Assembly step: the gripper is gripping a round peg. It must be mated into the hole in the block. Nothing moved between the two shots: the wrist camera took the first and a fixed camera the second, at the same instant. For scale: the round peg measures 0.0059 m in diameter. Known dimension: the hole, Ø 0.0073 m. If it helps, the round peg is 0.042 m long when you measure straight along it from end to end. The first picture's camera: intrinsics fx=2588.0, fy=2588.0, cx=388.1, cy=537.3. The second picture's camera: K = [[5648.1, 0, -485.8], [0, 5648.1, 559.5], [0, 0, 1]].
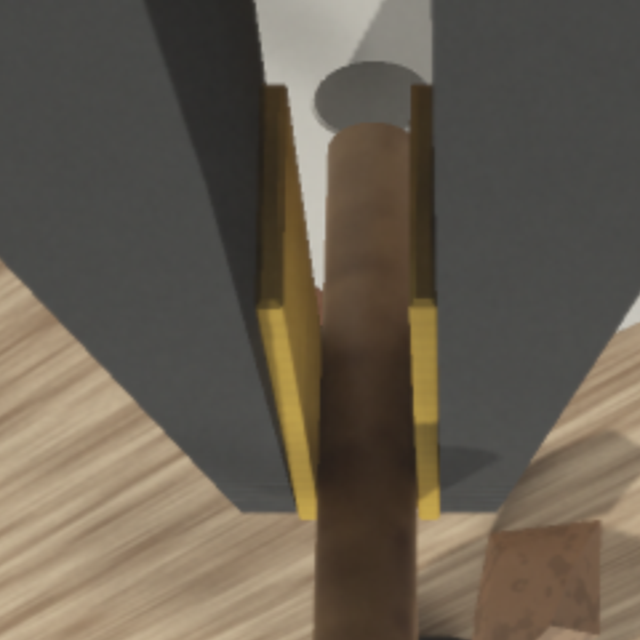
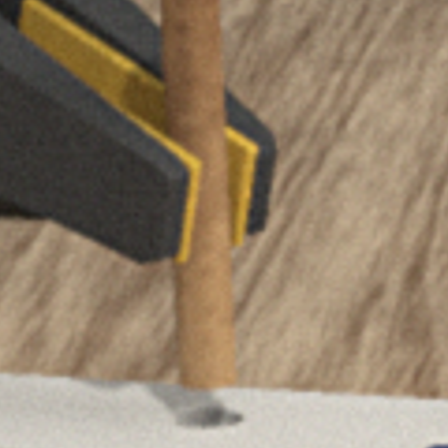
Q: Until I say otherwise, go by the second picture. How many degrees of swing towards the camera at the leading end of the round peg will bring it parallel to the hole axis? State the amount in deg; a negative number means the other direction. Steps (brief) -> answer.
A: If it were straight, the round peg would be seen about 74° from end-on
It's seen about 72° from end-on
Its back end leans 74 - 72 = 2° towards the camera, so its leading end points away from the camera
So: 2

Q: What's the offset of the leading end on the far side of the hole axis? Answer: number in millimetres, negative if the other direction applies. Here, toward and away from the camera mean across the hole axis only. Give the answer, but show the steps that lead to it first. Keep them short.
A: The second picture: leading end at [207, 381], hole at [205, 417]
The first picture: leading end at [373, 152], hole at [371, 102]
Let g be the gap along the axis, d the offset away from the second picture's camera, and s the offset to the right in the second picture
s ≈ 0.2 mm
In the second picture it looks 3.6 mm out along the axis: 0.96 g + 0.29 d = 3.6
In the first picture it looks 3.1 mm out along the axis: 0.76 g - 0.49 d + 0.41 s = 3.1
Solving: g = 3.8 mm, d = -0.2 mm
So: -0.2

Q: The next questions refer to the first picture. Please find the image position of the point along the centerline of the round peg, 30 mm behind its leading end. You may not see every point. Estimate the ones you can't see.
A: [366, 564]

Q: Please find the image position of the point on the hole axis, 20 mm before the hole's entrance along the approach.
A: [383, 361]

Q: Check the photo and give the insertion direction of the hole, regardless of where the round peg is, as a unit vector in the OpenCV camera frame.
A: [-0.04, -0.86, 0.51]

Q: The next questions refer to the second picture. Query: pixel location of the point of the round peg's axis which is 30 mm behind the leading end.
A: [194, 93]

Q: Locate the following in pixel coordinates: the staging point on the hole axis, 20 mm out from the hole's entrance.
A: [205, 225]

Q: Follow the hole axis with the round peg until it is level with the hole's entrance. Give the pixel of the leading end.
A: [207, 417]

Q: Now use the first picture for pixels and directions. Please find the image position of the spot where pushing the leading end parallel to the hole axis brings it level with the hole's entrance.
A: [371, 104]
